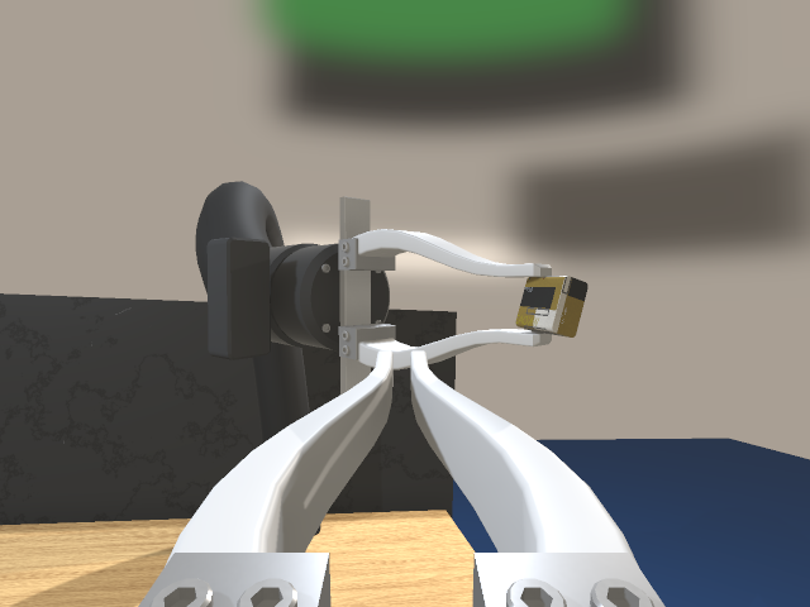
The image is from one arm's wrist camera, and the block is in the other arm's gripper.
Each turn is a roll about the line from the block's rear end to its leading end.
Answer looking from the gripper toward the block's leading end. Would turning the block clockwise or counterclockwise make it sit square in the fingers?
clockwise
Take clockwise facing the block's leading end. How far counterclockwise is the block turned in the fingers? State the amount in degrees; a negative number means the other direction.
-17.0
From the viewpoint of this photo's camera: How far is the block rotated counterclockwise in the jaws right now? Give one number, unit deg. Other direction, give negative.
-17.0
